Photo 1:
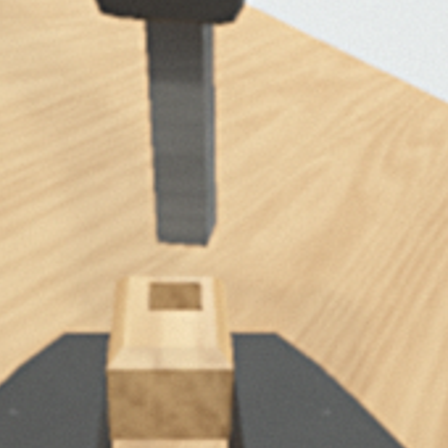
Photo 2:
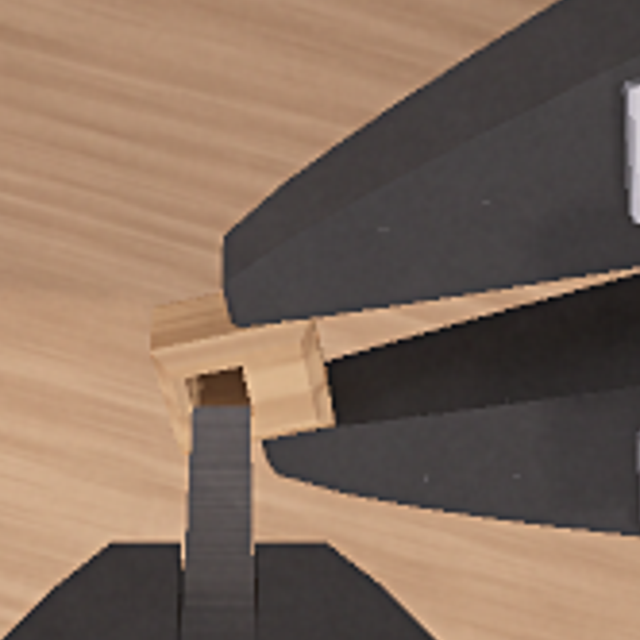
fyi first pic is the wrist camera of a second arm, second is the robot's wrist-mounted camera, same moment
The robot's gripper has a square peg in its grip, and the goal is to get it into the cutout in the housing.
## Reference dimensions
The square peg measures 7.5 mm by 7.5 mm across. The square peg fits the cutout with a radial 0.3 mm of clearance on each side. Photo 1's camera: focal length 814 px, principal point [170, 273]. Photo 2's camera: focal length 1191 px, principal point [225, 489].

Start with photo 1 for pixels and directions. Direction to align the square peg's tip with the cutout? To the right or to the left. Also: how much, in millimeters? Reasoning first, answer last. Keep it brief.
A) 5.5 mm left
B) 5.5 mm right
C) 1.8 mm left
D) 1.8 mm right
Tip at [187, 234], cutout at [175, 296]
Gap along the axis ≈ 11.4 mm
Pushed straight in, it lands at [186, 298]
Its miss has a component of 11.5 px to the right
Scale that way ≈ 6.48 px/mm
Offset = 11.5 / 6.48 = 1.8 mm
Answer: C

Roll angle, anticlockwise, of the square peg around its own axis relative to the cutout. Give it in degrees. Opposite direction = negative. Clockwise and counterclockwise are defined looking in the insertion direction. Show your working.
Across its tip, its midline runs from [162, 232] to [212, 236]
Matched to the cutout, that would run from [161, 235] to [213, 233]
So it's rolled about 13° clockwise
Answer: -13

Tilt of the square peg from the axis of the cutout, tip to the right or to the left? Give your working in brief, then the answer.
Tip at [187, 234]
20 mm back along its center line: [182, 102]
If it were straight, that would be at [189, 103]
The difference has a component of 6.3 px to the left
At about 7.48 px/mm, that's 6.3 / 7.48 = 0.8 mm
Its back end leans asin(0.8 / 20) = 2° that way, so its tip points to the right
Answer: right

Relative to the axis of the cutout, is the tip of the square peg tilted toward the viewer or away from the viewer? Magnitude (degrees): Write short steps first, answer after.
Tip at [187, 234]
20 mm back along its center line: [182, 102]
If it were straight, that would be at [189, 103]
The difference has a component of 1.2 px away from the viewer
At about 2.66 px/mm, that's 1.2 / 2.66 = 0.5 mm
Its back end leans asin(0.5 / 20) = 1° that way, so its tip points toward the viewer
Answer: toward, 1 deg
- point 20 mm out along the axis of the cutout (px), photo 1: [175, 179]
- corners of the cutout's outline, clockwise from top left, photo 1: [149, 282], [200, 282], [202, 311], [148, 311]
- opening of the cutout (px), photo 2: [219, 397]
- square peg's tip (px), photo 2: [221, 428]
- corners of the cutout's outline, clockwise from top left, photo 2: [184, 378], [241, 366], [254, 415], [198, 427]
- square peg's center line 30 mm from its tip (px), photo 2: [219, 582]
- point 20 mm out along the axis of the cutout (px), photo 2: [220, 477]
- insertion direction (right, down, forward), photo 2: [-0.01, -0.57, 0.82]
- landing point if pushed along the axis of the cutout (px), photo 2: [220, 385]

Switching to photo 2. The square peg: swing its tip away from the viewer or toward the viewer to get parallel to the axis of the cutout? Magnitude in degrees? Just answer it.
away, 3 deg

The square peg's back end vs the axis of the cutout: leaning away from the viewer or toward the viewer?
away
